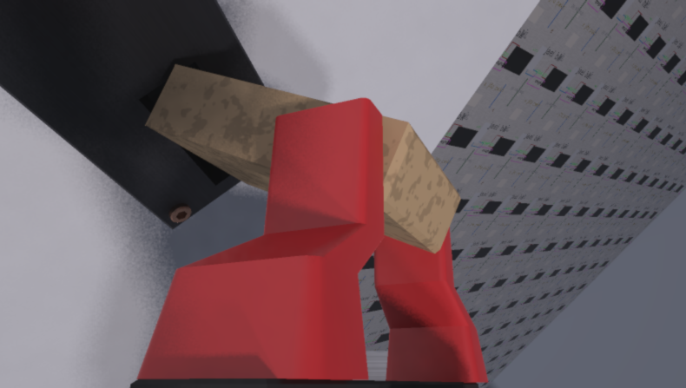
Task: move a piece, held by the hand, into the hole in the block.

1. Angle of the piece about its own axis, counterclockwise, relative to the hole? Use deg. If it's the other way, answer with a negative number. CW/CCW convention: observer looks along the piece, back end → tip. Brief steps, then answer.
Across its tip, its midline runs from [201, 152] to [222, 108]
Matched to the hole, that would run from [197, 149] to [225, 111]
So it's rolled about 14° counterclockwise
Answer: 14
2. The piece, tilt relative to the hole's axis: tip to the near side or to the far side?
Far side
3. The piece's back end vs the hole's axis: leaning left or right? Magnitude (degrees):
Right, 26 degrees
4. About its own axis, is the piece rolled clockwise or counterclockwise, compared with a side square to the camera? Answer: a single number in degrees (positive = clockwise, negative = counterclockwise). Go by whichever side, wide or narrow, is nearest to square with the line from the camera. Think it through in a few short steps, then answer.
Across its tip, its midline runs from [201, 152] to [222, 108]
Square to the camera, that would run from [204, 154] to [219, 106]
So it's rolled about 12° clockwise
Answer: 12
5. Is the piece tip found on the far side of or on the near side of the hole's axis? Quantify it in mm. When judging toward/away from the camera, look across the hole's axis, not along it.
Near side, 4.2 mm
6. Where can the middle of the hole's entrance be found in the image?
[206, 130]
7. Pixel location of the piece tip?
[211, 130]
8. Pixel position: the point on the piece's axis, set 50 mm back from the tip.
[387, 186]
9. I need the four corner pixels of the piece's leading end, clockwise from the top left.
[173, 71], [261, 137], [242, 177], [148, 121]
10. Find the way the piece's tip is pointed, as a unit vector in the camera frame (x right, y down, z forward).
[-0.83, -0.30, 0.47]
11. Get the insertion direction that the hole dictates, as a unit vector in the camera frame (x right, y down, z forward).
[-0.55, -0.66, 0.51]
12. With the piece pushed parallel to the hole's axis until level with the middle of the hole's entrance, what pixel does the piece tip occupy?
[203, 117]
